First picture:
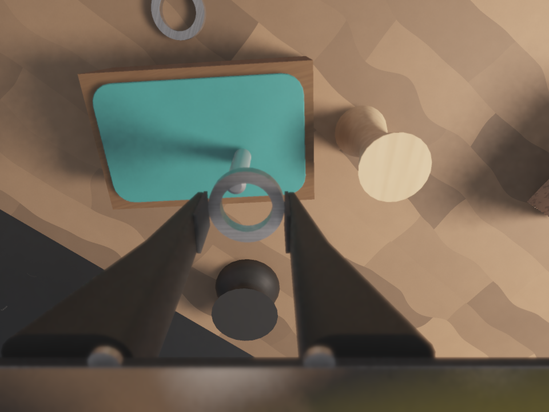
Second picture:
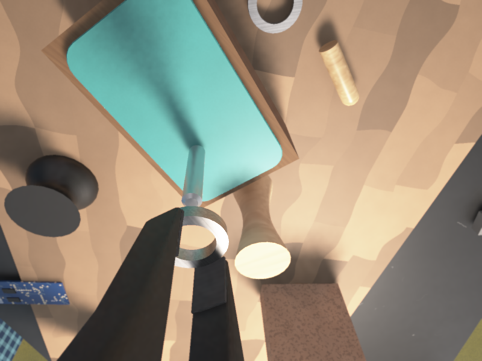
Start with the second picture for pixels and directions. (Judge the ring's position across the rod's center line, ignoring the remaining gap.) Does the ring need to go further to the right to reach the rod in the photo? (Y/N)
N
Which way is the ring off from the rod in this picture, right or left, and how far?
Right, 1 mm
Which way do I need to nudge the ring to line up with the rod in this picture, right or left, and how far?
Left, 1 mm
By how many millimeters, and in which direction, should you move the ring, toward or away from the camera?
6 mm toward the camera
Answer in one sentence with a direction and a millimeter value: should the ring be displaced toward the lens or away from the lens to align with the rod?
It should be displaced 6 mm toward the lens.
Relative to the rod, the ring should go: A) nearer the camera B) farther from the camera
A
